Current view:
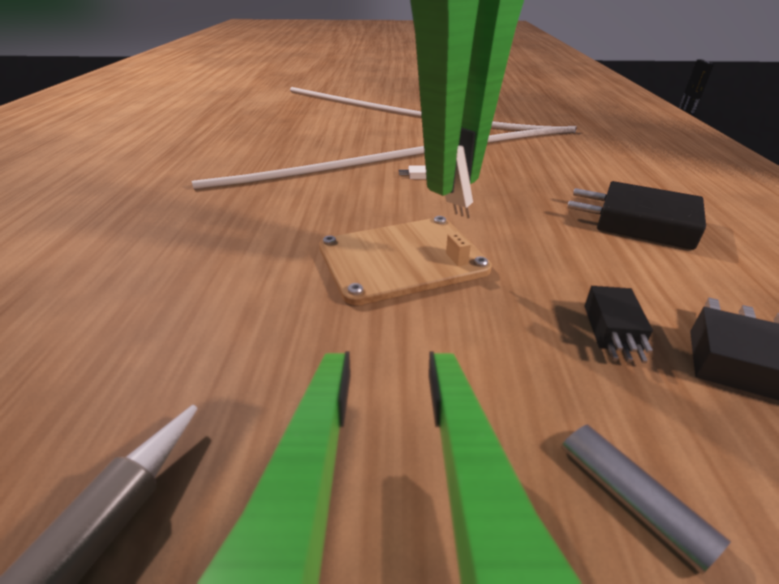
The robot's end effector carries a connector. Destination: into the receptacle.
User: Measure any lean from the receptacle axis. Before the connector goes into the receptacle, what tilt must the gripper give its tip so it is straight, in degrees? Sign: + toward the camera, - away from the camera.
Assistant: +8.9°

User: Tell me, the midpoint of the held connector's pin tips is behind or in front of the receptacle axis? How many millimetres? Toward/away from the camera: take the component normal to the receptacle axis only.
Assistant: In front, 1 mm

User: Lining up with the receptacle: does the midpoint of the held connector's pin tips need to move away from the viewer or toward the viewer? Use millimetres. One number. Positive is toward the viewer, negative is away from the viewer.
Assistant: -1

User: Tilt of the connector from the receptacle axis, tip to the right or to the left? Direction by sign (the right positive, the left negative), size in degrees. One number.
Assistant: 14.6

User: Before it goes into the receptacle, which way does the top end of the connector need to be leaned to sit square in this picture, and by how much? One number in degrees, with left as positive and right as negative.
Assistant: -14.6°

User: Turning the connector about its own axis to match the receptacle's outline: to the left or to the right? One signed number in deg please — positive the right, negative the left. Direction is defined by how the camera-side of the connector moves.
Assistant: -22.1

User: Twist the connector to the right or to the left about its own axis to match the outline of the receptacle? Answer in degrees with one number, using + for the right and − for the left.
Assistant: -22.1

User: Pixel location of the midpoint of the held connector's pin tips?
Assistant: (462, 215)

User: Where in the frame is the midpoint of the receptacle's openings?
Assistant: (458, 239)

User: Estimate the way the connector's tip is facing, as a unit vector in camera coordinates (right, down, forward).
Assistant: [0.27, 0.70, 0.66]

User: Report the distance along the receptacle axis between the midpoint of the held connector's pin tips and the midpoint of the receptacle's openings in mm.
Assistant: 13 mm

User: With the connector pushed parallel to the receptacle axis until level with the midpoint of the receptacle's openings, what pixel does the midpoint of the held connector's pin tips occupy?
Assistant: (459, 240)

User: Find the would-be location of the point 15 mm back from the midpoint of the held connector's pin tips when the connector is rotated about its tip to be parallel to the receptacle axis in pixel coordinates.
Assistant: (465, 184)
